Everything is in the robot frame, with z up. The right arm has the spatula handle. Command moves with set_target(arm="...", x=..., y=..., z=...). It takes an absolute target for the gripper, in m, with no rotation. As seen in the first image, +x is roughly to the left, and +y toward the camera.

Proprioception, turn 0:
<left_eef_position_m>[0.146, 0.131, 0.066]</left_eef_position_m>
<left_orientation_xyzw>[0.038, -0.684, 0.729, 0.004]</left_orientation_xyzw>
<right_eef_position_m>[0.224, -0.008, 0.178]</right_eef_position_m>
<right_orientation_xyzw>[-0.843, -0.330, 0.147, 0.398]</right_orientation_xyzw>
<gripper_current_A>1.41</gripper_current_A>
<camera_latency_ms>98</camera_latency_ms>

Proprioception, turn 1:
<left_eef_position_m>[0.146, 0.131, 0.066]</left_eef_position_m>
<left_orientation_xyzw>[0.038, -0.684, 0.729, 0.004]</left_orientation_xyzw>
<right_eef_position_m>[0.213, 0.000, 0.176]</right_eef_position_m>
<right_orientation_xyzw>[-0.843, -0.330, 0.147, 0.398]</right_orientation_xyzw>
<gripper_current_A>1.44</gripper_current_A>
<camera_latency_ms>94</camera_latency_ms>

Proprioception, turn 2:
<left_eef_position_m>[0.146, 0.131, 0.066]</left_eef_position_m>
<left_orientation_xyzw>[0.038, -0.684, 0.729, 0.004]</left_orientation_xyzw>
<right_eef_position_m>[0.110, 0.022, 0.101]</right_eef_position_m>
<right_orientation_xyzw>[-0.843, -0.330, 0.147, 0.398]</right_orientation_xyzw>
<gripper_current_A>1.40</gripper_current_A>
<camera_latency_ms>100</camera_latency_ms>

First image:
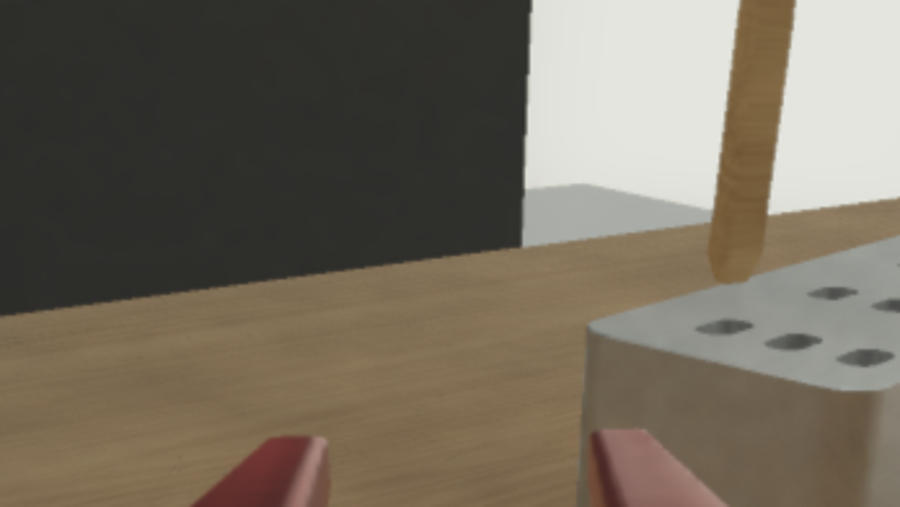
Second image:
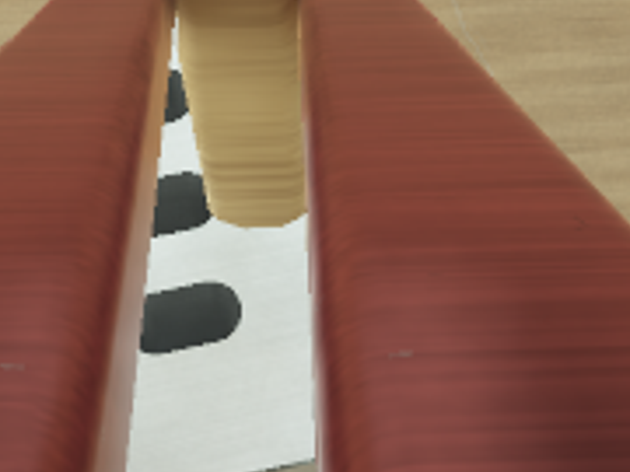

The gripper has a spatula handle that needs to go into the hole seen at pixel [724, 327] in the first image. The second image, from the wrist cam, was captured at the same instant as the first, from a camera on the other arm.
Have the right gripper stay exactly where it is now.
set_target(arm="right", x=0.110, y=0.022, z=0.101)
